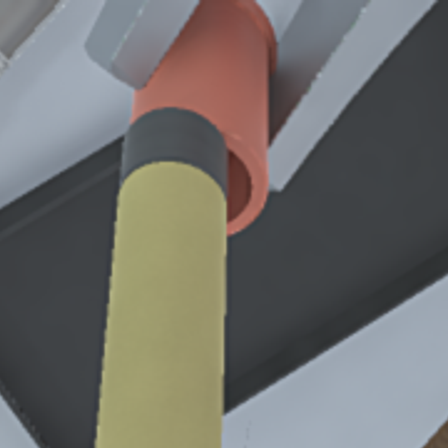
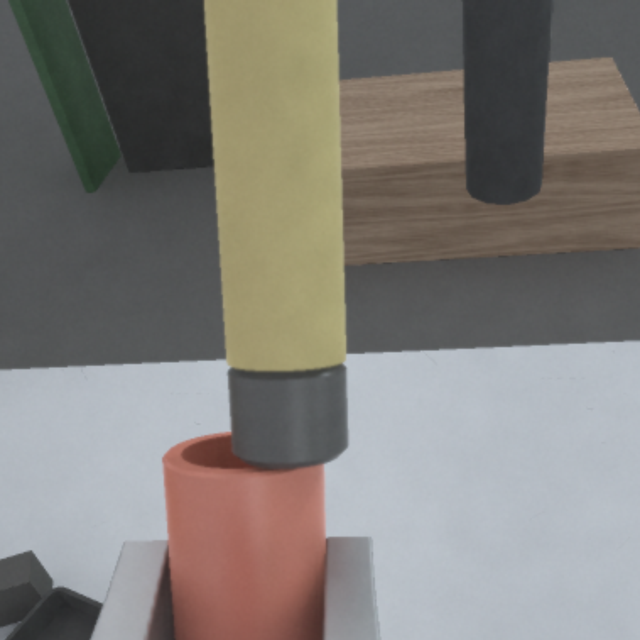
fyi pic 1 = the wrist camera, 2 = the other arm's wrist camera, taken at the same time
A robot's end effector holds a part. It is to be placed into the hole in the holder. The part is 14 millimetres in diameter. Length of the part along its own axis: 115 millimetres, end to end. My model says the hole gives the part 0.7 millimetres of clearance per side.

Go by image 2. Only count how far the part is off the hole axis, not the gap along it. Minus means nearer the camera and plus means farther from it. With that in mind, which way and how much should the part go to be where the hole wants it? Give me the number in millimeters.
+3.8 mm
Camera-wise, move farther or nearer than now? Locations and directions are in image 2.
Farther
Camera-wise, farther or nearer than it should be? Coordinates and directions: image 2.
Nearer
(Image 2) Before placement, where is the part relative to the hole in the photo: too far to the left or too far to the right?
It's too far to the right.
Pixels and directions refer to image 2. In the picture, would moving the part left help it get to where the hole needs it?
Yes
